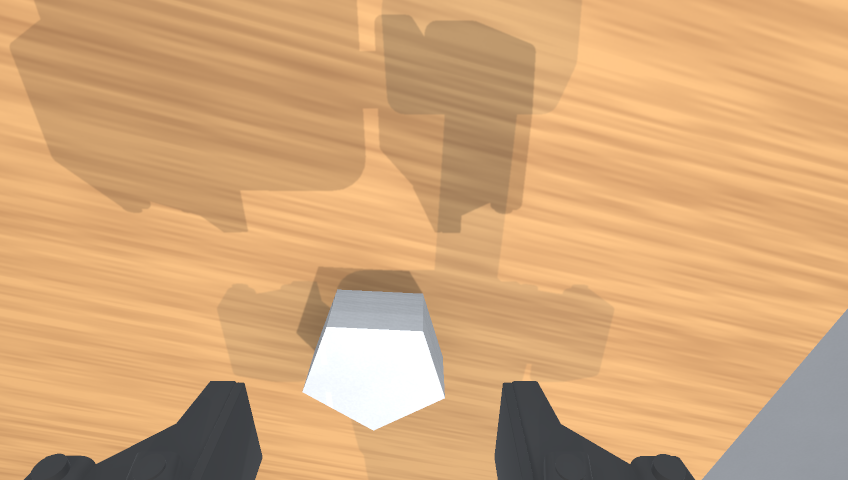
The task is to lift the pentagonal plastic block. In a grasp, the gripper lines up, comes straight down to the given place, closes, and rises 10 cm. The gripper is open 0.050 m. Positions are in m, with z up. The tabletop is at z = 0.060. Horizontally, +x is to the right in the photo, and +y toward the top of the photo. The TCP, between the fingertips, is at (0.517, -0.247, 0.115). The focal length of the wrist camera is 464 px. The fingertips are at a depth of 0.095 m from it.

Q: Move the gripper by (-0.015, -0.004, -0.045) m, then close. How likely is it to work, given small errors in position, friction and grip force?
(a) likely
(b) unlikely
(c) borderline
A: c

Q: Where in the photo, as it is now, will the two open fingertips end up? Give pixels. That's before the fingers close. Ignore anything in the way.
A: (256, 305) and (425, 305)
